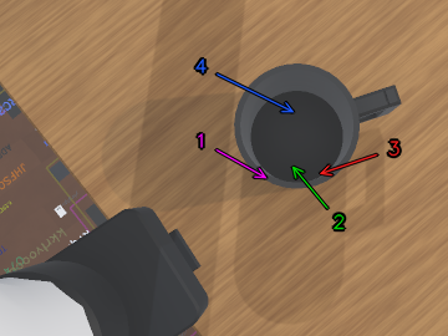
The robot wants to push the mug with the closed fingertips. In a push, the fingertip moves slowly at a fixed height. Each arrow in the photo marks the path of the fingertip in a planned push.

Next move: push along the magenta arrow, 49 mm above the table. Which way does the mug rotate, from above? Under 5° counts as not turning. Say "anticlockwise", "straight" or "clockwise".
anticlockwise

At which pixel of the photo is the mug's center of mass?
(306, 129)
